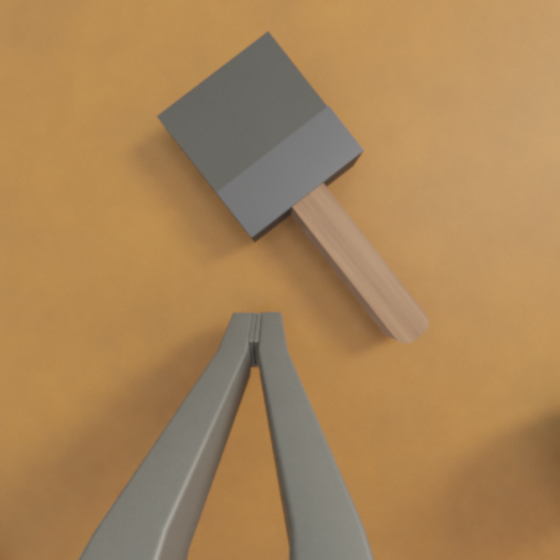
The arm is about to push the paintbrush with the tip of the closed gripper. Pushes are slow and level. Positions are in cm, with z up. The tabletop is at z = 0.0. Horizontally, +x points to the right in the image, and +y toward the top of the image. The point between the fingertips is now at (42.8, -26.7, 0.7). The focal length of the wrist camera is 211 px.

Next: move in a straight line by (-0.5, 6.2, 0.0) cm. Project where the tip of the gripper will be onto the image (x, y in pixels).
(247, 196)

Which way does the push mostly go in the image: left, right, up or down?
up

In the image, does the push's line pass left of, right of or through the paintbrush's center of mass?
Left of it

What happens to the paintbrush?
It slides, and turns clockwise by about 15° (seen from above).
